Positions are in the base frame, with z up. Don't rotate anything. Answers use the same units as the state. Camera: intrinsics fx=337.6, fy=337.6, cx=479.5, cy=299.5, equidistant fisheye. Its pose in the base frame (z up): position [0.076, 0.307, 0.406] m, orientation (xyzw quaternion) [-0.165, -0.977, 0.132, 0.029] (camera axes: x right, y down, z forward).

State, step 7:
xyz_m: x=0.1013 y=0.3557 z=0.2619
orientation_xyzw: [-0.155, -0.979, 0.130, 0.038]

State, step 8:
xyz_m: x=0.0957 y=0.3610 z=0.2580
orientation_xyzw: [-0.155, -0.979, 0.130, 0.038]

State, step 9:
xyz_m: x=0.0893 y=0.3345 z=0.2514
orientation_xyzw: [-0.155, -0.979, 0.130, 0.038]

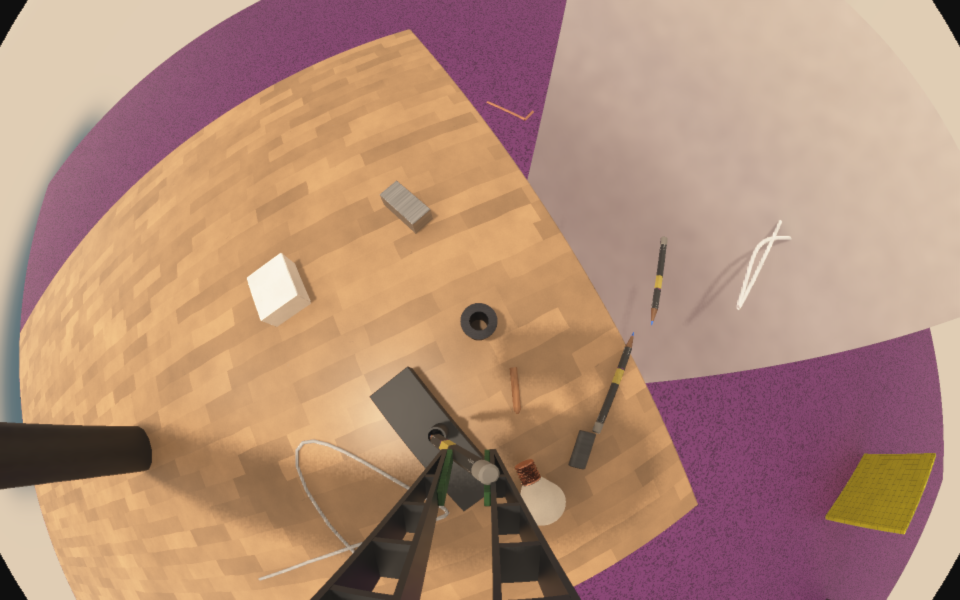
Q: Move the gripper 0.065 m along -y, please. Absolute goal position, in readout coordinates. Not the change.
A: x=0.0893 y=0.2695 z=0.2514
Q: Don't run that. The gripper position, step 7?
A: x=0.1013 y=0.3557 z=0.2619
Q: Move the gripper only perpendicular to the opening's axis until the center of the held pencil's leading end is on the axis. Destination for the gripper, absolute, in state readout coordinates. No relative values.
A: x=0.0904 y=0.3382 z=0.2514
